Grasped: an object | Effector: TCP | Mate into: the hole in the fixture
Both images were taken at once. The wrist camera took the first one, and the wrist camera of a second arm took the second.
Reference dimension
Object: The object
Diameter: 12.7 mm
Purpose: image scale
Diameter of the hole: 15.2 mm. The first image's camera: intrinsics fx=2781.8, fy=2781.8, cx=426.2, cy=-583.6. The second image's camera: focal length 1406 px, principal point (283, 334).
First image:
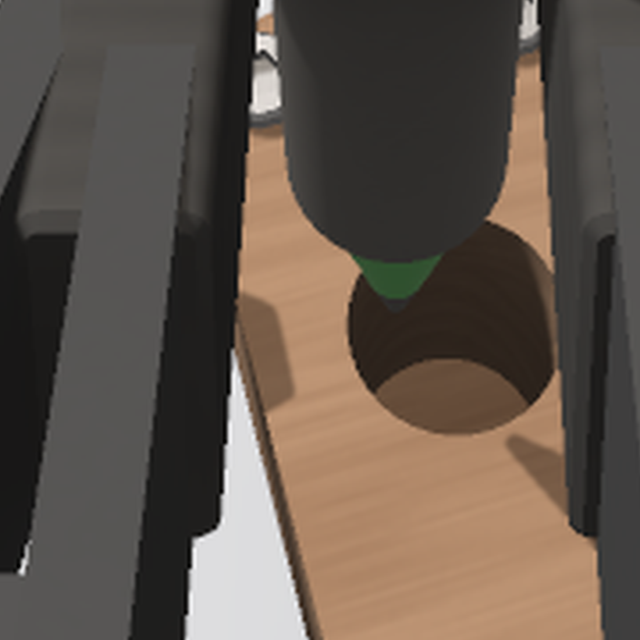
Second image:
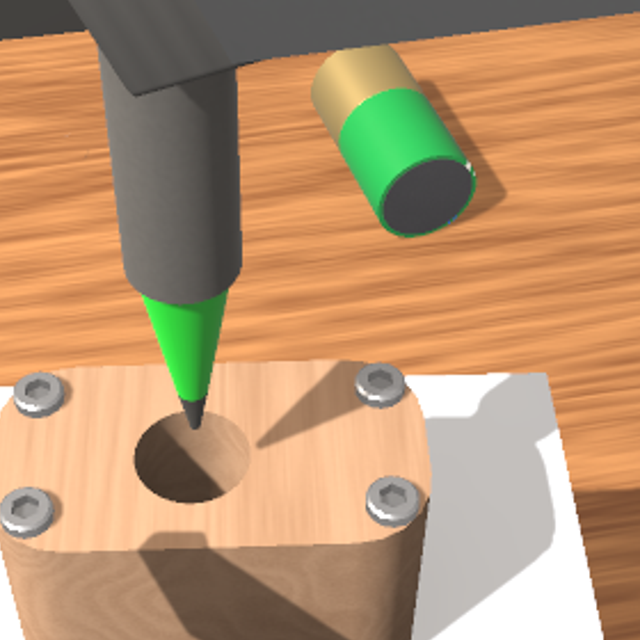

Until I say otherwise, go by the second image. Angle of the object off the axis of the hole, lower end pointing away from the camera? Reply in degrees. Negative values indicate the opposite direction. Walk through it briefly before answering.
Lower end at (195, 425)
30 mm back along its center line: (182, 247)
If it were straight, that would be at (182, 247)
The difference has a component of 0.0 px towards the camera
At about 6.62 px/mm, that's 0.0 / 6.62 = 0.0 mm
Its upper end leans asin(0.0 / 30) = 0° that way
Answer: 0

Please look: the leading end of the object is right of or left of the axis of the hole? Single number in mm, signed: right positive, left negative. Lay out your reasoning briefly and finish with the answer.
Lower end at (195, 425), hole at (192, 455)
Gap along the axis ≈ 12.0 mm
Pushed straight in, it lands at (199, 484)
Its miss has a component of 5.1 px right
Scale that way ≈ 7.8 px/mm
Offset = 5.1 / 7.8 = 0.7 mm
Answer: 0.7

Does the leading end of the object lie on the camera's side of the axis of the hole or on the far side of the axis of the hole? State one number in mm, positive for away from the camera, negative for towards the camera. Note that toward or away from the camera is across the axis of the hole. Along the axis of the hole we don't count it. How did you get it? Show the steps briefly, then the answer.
The second image: lower end at (195, 425), hole at (192, 455)
The first image: lower end at (396, 302), hole at (456, 323)
Let g be the gap along the axis, d the offset away from the second image's camera, and s the offset to the right in the second image
s ≈ 0.7 mm
In the second image it looks 3.6 mm out along the axis: 0.61 g + 0.79 d = 3.6
In the first image it looks -4.0 mm across the axis (right is positive): 0.91 d + 0.42 s = -4.0
Solving: g = 12.0 mm, d = -4.7 mm
Answer: -4.7

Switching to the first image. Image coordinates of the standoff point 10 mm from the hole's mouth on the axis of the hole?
(459, 278)

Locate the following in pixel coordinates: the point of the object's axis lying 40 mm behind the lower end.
(397, 73)

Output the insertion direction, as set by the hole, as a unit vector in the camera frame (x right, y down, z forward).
[-0.01, 0.57, 0.82]

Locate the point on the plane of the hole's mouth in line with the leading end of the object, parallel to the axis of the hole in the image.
(395, 356)
